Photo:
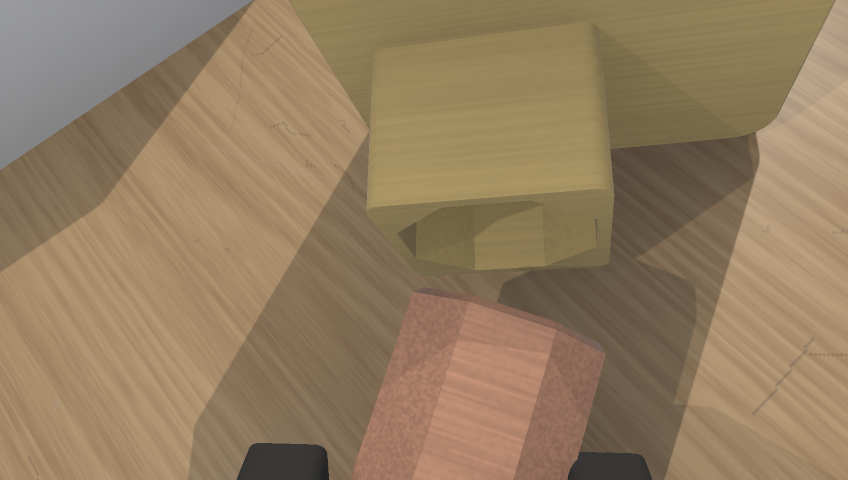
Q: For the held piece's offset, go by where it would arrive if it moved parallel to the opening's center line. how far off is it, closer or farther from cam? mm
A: farther, 2.5 mm
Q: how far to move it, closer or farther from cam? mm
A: closer, 2.5 mm
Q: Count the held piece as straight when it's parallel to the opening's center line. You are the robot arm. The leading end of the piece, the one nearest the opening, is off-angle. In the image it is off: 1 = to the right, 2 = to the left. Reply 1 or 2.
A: 1
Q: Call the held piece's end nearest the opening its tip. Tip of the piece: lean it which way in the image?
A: Left
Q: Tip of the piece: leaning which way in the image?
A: Right
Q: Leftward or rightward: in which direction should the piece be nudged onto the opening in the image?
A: Leftward
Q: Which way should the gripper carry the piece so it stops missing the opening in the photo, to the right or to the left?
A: It should carry it to the left.
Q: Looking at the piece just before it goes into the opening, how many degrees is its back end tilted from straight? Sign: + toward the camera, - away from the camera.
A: -6°
